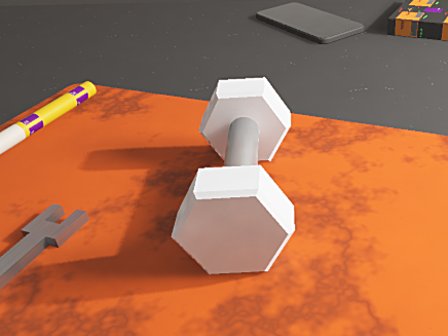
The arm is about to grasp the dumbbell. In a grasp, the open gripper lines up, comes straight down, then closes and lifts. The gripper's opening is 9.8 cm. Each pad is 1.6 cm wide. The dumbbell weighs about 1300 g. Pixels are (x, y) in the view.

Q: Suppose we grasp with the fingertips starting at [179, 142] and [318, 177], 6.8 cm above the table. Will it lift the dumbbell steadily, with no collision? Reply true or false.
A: false
